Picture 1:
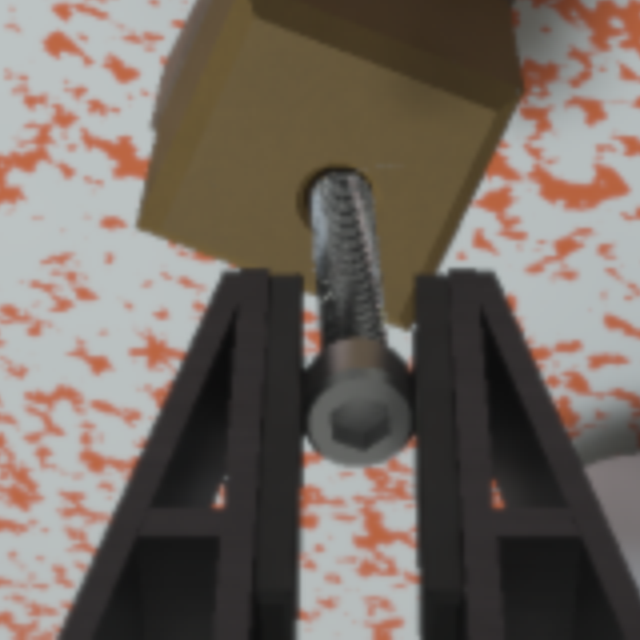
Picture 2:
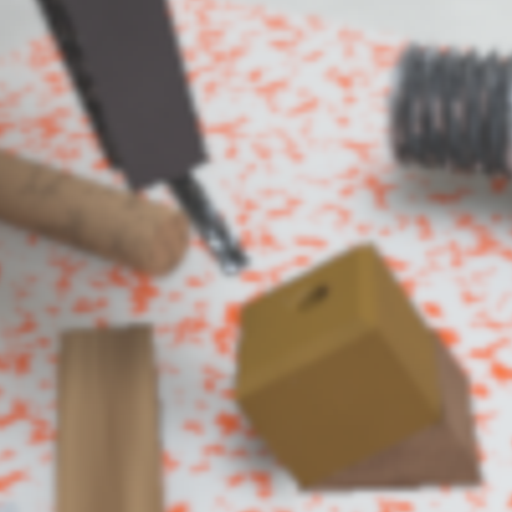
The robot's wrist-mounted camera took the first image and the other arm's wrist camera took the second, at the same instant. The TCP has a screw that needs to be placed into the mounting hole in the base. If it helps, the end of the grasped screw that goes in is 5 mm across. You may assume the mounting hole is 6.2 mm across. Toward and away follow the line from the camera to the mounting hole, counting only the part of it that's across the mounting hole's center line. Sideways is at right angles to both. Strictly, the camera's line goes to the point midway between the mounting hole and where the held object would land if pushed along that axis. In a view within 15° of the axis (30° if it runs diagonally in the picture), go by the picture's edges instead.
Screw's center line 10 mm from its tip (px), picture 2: [203, 216]
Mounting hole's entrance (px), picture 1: [338, 201]
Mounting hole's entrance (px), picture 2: [310, 297]
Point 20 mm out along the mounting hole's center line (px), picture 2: [242, 198]
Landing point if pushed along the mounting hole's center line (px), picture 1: [343, 133]
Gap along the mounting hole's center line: 11.1 mm
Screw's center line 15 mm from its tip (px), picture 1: [350, 303]
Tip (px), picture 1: [342, 197]
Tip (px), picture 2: [238, 268]
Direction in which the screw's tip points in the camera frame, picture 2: [0.46, 0.79, 0.41]
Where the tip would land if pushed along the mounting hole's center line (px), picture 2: [277, 321]

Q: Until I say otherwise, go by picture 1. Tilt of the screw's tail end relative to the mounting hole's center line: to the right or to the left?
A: Right

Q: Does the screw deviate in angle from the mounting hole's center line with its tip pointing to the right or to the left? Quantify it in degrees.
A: 3° left

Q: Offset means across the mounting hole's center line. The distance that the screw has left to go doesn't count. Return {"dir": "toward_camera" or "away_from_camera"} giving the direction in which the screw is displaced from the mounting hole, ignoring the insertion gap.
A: {"dir": "toward_camera"}

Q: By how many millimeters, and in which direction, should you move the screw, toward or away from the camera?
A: 6.5 mm away from the camera

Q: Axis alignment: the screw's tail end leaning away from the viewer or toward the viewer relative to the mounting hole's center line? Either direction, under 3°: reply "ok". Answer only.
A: ok

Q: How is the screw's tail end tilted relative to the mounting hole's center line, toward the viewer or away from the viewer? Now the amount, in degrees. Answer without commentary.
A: 1° away
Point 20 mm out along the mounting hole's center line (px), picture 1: [336, 331]

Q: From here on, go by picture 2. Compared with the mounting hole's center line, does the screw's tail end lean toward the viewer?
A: No

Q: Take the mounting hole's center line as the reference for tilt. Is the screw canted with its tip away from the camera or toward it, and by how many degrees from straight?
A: Tip toward the camera, 3°

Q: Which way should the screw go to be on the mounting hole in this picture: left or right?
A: right

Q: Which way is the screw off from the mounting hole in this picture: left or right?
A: left
